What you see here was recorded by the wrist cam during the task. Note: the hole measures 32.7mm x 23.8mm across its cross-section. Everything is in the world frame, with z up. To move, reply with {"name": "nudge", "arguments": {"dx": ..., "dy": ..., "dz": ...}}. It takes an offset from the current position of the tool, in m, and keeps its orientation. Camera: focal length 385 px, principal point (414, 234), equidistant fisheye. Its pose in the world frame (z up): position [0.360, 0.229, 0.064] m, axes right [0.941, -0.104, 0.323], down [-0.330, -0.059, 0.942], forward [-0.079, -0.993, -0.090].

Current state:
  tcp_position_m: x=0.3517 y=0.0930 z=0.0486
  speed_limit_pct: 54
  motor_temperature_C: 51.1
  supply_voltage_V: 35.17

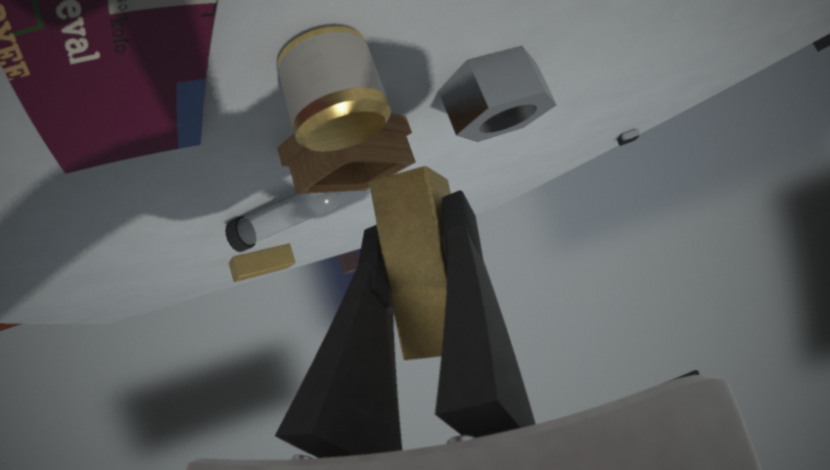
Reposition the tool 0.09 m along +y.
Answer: {"name": "nudge", "arguments": {"dx": 0.0000, "dy": 0.0900, "dz": 0.0000}}
